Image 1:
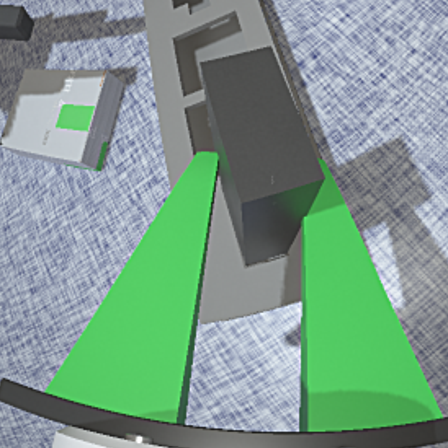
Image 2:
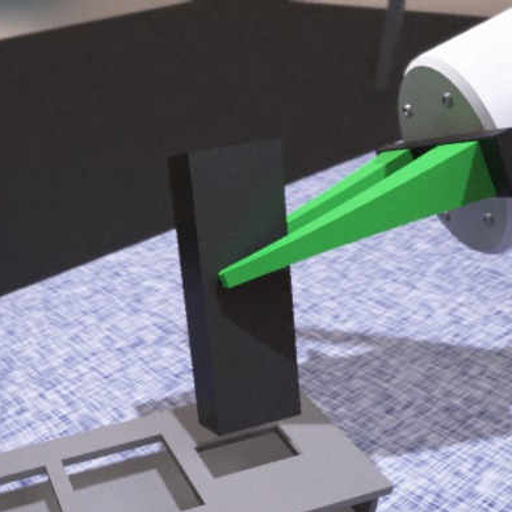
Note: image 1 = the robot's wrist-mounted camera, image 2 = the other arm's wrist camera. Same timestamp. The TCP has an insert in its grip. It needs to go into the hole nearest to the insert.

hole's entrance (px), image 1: (255, 222)
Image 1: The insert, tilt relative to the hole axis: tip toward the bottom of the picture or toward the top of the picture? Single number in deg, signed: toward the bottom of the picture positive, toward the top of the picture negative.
+12
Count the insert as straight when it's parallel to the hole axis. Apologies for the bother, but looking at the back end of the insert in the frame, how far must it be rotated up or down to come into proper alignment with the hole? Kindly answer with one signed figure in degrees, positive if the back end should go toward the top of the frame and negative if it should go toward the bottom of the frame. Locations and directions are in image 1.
-12°
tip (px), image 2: (249, 419)
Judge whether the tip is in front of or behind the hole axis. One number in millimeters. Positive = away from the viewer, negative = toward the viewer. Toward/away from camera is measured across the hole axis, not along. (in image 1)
-4
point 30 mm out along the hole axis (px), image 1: (229, 212)
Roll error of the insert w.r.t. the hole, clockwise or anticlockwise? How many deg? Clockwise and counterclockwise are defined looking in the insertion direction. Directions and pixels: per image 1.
2 degrees anticlockwise
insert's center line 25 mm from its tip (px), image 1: (254, 206)
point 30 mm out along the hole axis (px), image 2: (251, 389)
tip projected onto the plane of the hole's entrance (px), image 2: (247, 443)
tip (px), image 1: (253, 221)
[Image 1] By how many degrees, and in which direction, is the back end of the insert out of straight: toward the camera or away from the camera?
17°, toward the camera
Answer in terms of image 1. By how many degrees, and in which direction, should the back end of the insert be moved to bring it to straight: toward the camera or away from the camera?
17°, away from the camera
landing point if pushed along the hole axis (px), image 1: (263, 224)
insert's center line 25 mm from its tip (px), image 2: (243, 358)
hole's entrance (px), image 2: (246, 449)
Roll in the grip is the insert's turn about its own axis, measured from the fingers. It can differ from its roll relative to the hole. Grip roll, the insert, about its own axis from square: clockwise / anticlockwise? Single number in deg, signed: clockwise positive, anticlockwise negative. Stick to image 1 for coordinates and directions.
-21
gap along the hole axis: 13 mm
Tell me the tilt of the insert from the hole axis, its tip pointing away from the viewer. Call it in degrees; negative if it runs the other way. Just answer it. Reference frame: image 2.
-18
